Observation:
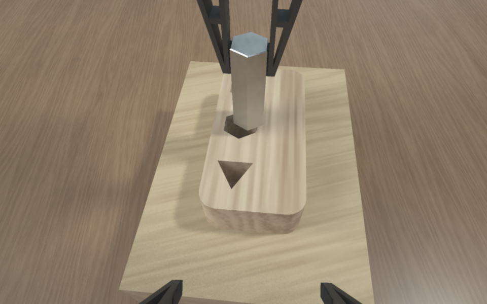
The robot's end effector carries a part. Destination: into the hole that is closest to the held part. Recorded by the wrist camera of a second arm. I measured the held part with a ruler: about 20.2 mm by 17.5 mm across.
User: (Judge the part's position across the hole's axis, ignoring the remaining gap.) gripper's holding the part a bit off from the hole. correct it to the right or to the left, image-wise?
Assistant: to the left

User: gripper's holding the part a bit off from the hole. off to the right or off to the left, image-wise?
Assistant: to the right
